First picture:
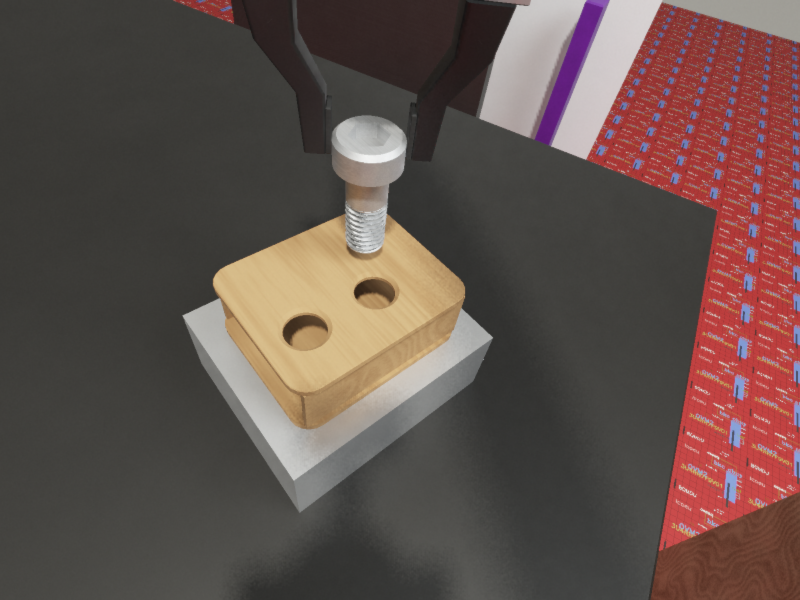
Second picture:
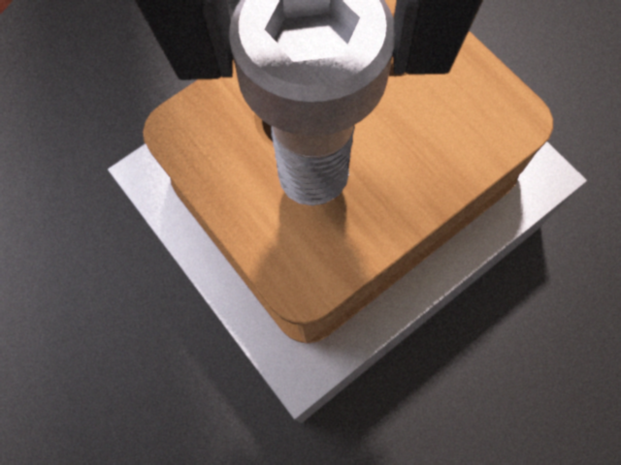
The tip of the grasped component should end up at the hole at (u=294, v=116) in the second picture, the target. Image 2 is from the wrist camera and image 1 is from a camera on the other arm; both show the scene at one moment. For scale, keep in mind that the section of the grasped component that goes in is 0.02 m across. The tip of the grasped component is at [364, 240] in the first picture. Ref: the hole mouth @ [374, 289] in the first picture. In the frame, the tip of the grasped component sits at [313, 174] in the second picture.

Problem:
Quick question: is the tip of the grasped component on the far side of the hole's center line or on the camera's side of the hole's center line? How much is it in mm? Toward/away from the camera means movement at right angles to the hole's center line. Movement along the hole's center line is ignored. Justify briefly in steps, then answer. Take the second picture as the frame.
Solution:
The second picture: bottom at [313, 174], hole at [294, 116]
The first picture: bottom at [364, 240], hole at [374, 289]
Let g be the gap along the axis, d the offset away from the second picture's camera, and s the offset to the right in the second picture
s ≈ 4.0 mm
In the second picture it looks -16.3 mm out along the axis: 0.49 g + 0.87 d - 0.02 s = -16.3
In the first picture it looks 24.6 mm out along the axis: 0.65 g - 0.75 d - 0.12 s = 24.6
Solving: g = 10.3 mm, d = -24.5 mm
Answer: 24.5 mm to the camera's side

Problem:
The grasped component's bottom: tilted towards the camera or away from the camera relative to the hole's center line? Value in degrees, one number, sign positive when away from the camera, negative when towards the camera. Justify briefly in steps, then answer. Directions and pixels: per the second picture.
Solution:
If it were straight, the grasped component would be seen about 24° from end-on
It's seen about 27° from end-on
Its top leans 27 - 24 = 3° away from the camera, so its bottom points towards the camera
Answer: -3
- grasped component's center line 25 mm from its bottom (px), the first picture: [366, 203]
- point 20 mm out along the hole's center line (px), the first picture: [377, 262]
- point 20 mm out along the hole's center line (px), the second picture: [291, 79]
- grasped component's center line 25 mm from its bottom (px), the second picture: [313, 127]
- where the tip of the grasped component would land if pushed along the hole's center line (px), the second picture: [314, 188]
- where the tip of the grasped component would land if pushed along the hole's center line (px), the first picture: [363, 254]
